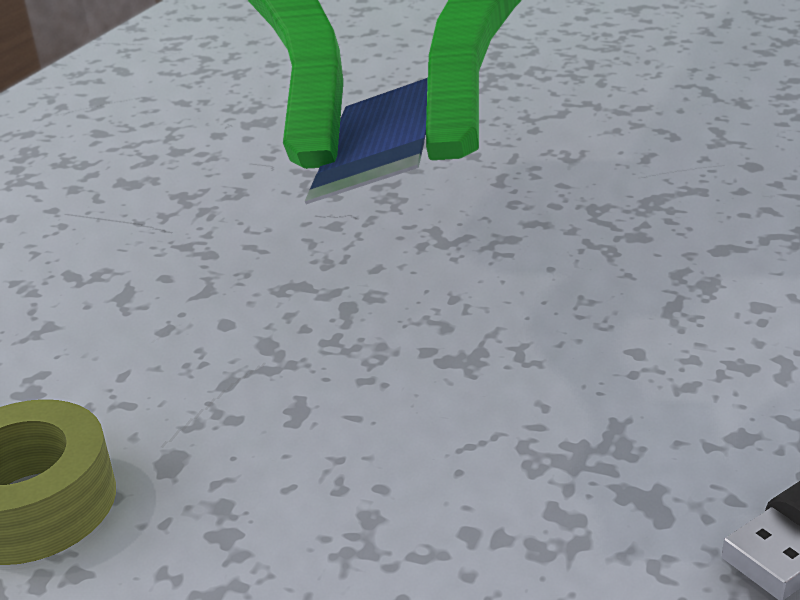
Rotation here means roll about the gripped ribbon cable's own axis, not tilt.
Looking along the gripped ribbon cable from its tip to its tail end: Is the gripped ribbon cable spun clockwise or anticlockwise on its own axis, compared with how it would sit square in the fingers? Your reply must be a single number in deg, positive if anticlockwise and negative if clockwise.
15.2
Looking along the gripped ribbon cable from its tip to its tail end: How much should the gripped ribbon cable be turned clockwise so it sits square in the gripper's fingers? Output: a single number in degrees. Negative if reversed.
15.2
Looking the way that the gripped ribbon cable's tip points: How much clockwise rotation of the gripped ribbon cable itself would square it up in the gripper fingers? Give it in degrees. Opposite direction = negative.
-15.2
